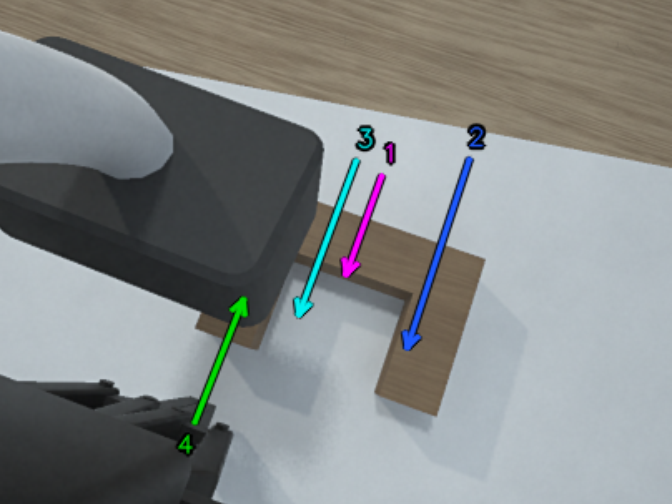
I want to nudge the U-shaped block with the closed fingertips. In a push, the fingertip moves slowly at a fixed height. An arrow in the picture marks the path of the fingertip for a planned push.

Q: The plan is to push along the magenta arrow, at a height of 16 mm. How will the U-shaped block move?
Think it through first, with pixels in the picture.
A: The push goes from (381, 176) to (346, 274).
In the picture, it goes mostly down.
The center of mass is at (346, 283).
The push's line passes through the center of mass.
Pushing down, through the center of mass, slides it with almost no turn.
Answer: It slides along with almost no turn.
